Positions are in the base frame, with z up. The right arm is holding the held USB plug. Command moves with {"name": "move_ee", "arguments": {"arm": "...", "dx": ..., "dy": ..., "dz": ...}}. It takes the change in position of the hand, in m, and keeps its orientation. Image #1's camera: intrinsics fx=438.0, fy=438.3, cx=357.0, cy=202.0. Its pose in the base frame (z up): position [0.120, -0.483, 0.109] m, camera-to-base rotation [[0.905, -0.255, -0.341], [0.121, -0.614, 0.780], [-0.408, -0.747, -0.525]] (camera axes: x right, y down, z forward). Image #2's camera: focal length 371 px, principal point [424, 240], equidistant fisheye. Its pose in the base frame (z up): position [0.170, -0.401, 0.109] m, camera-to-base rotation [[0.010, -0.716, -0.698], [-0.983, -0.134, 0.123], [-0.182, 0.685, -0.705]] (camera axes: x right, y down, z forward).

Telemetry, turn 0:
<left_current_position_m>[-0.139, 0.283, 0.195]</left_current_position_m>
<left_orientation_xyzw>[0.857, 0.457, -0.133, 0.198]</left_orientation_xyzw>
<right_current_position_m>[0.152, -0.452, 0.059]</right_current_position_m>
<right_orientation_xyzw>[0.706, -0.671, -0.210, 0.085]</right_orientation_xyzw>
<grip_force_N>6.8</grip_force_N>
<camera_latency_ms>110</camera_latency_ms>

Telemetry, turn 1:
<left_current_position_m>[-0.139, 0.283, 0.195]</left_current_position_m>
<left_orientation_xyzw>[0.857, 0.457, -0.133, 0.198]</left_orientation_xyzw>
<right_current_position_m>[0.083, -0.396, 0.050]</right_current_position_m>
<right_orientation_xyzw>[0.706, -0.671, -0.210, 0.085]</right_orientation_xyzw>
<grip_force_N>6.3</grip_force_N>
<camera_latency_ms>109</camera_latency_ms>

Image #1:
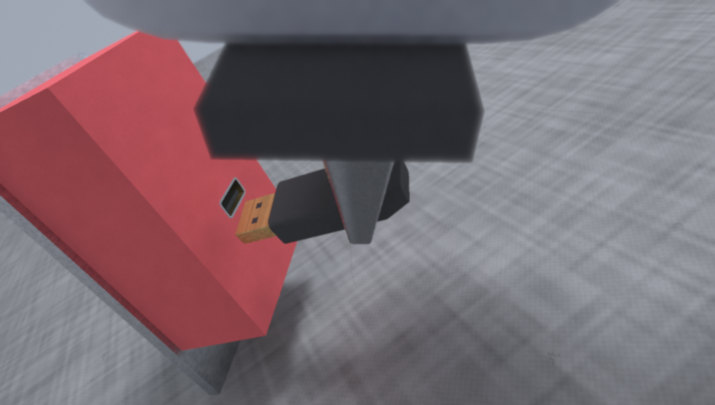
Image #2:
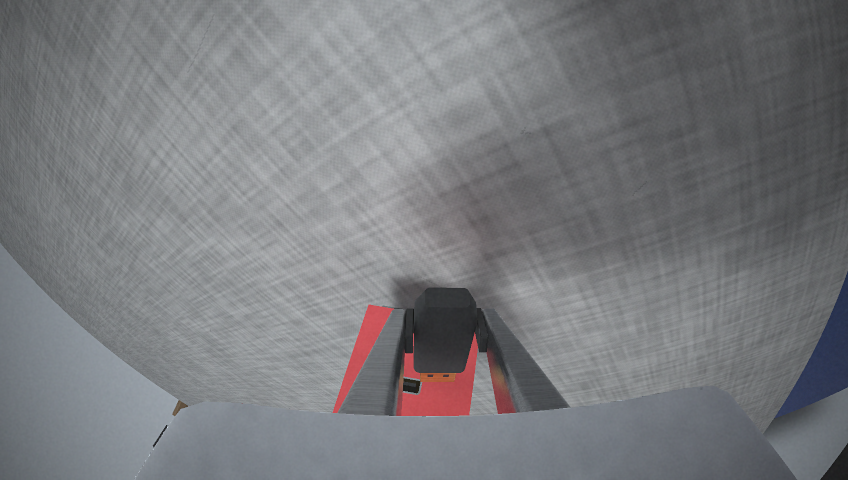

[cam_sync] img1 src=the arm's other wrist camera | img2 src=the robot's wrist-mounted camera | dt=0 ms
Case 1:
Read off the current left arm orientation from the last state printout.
[0.857, 0.457, -0.133, 0.198]
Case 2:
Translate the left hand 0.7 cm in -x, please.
{"name": "move_ee", "arguments": {"arm": "left", "dx": -0.007, "dy": 0.000, "dz": 0.000}}
